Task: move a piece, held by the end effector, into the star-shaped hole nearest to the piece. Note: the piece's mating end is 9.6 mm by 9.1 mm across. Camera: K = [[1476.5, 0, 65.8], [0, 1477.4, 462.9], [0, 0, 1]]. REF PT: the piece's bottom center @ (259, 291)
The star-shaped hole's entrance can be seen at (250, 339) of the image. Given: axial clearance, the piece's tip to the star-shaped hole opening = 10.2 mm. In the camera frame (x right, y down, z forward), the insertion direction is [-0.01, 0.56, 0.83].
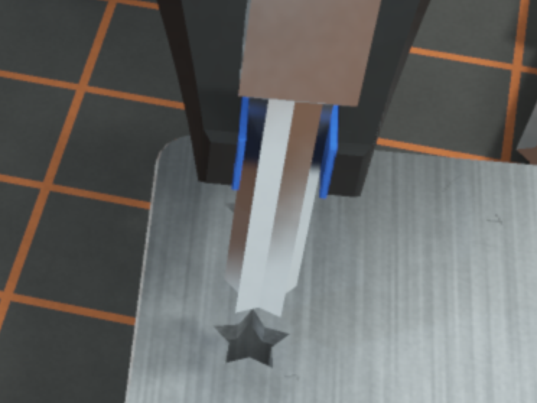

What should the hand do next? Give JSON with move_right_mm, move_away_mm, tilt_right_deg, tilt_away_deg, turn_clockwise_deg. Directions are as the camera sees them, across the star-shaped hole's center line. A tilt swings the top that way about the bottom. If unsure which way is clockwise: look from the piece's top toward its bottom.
{"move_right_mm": 0.0, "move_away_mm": 0.0, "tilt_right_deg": 0, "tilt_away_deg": 0, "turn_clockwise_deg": 0}
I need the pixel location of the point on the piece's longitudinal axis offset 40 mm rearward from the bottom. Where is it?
(301, 52)
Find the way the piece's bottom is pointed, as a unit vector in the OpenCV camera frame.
[-0.01, 0.56, 0.83]
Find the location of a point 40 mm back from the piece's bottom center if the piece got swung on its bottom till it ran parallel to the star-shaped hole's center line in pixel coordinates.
(301, 52)
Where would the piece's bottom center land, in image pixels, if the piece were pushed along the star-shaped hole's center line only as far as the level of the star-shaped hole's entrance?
(251, 339)
